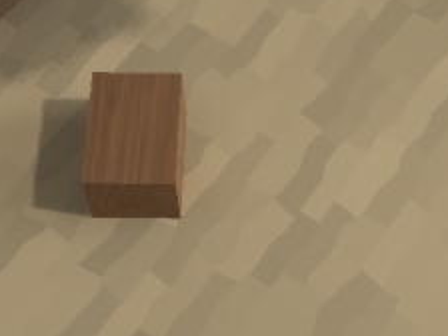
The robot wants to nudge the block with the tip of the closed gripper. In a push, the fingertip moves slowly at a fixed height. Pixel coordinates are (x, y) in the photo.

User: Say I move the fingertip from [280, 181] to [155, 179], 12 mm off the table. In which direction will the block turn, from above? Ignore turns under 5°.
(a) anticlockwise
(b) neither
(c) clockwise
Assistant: c
